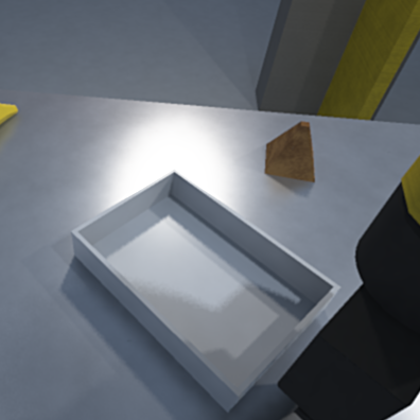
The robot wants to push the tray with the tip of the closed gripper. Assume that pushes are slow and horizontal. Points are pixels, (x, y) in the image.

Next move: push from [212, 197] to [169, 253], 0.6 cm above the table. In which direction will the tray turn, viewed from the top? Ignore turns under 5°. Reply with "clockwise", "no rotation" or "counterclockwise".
counterclockwise
